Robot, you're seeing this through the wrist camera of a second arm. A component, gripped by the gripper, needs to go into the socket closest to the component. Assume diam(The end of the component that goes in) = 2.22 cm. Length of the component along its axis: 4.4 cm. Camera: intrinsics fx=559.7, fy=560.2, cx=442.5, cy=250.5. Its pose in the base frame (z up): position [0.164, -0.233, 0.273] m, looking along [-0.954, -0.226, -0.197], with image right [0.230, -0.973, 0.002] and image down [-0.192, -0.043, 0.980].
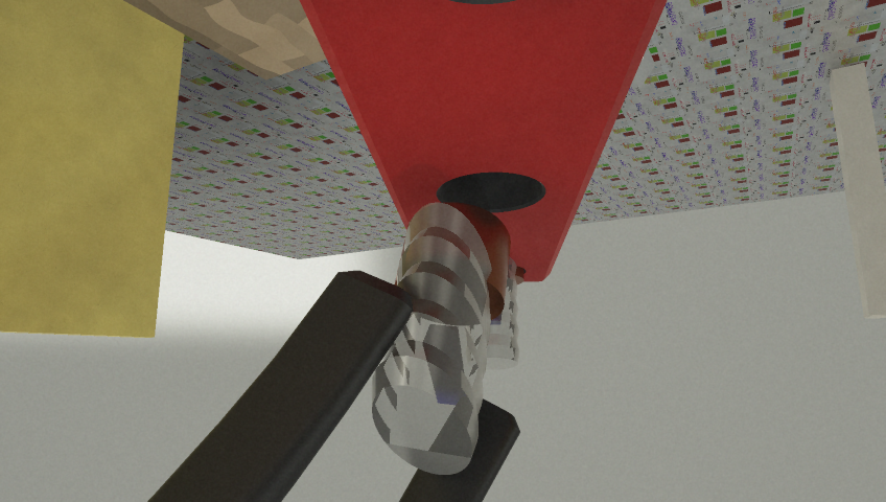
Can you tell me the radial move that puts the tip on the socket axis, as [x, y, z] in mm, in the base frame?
[2.3, -6.5, 0.0]
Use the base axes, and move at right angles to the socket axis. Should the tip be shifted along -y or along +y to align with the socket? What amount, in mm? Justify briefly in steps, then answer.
Move right ≈ 6.9 mm, along [0.29, -0.96, 0.00]
Move farther from the camera ≈ -0.3 mm, along [-0.95, -0.29, 0.08]
y: 6.9 × -0.96 + -0.3 × -0.29 = -6.5 mm
Answer: -y, 6.5 mm
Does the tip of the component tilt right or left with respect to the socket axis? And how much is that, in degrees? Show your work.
Tip at [459, 234]
30 mm back along its center line: [437, 363]
If it were straight, that would be at [459, 377]
The difference has a component of 20.0 px left
At about 5.2 px/mm, that's 20.0 / 5.2 = 3.8 mm
Its back end leans asin(3.8 / 30) = 7° that way, so its tip points right
Answer: Right, 7 degrees
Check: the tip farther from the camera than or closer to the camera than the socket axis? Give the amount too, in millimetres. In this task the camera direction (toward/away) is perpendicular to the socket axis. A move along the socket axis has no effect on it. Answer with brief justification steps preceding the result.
Tip at [459, 234], socket at [490, 194]
Gap along the axis ≈ 8.8 mm
Pushed straight in, it lands at [459, 195]
Its miss has a component of 0.6 px farther from the camera
Scale that way ≈ 1.7 px/mm
Offset = 0.6 / 1.7 = 0.4 mm
Answer: Farther, 0.4 mm
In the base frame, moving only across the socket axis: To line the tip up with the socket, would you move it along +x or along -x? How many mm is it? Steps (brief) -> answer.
Move right ≈ 6.9 mm, along [0.29, -0.96, 0.00]
Move farther from the camera ≈ -0.3 mm, along [-0.95, -0.29, 0.08]
x: 6.9 × 0.29 + -0.3 × -0.95 = 2.3 mm
Answer: +x, 2.3 mm
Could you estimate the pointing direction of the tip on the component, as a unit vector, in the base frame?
[-0.34, -0.24, -0.91]
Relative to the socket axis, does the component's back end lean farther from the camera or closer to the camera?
Closer
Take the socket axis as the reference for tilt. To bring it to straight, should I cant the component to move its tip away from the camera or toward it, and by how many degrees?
Tip toward the camera, 19°
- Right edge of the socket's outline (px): [542, 193]
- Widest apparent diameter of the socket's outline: 104 px
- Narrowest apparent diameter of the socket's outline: 38 px
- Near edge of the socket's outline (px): [491, 173]
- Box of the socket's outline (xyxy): [439, 173, 542, 212]
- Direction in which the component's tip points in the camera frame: [0.15, -0.81, 0.56]
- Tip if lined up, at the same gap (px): [491, 233]
